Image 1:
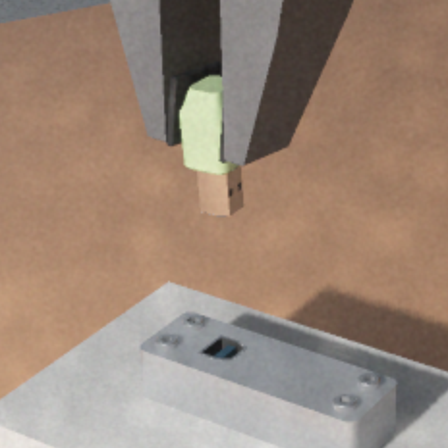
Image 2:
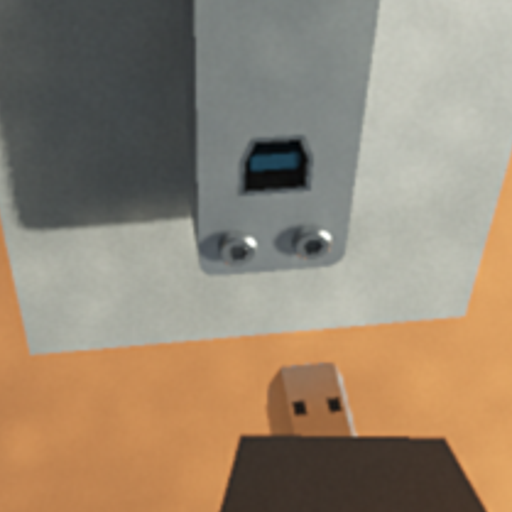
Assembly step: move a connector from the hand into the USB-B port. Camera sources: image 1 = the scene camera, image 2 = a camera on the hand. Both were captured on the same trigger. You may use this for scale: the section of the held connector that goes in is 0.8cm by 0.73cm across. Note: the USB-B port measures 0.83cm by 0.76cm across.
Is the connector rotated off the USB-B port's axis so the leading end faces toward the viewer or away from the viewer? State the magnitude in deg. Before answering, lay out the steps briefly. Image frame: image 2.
Leading end at [304, 384]
10 mm back along its center line: [321, 462]
If it were straight, that would be at [321, 459]
The difference has a component of 2.5 px away from the viewer
At about 5.64 px/mm, that's 2.5 / 5.64 = 0.4 mm
Its rear end leans asin(0.4 / 10) = 2° that way, so its leading end points toward the viewer
So: Toward, 2 degrees

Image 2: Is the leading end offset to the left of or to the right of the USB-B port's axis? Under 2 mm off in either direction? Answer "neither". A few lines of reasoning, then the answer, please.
Leading end at [304, 384], USB-B port at [276, 165]
Gap along the axis ≈ 36.4 mm
Pushed straight in, it lands at [253, 169]
Its miss has a component of 22.7 px to the left
Scale that way ≈ 7.82 px/mm
Offset = 22.7 / 7.82 = 2.9 mm
So: Left

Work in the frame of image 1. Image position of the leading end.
[223, 208]

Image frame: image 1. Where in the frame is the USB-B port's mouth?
[224, 349]

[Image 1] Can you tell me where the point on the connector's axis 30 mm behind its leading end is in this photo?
[213, 86]

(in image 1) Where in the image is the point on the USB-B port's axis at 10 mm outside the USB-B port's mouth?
[222, 313]

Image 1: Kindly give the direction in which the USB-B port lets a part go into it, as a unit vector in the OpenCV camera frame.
[0.00, 0.86, 0.51]

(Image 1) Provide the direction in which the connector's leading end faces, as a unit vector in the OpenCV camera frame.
[0.04, 0.87, 0.49]

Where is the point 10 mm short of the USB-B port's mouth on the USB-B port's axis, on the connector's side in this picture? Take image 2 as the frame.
[289, 216]

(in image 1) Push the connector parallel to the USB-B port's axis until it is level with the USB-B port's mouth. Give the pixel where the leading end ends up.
[229, 343]

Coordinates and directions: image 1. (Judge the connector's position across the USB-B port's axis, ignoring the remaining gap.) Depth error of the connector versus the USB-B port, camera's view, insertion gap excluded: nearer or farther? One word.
farther

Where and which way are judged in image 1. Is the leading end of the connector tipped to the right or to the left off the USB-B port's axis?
Right

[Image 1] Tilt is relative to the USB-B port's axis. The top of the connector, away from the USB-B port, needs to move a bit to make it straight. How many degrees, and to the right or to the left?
2° to the right

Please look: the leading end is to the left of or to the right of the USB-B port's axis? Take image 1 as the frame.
Right

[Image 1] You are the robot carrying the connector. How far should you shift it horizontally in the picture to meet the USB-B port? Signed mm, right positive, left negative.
-1.4 mm
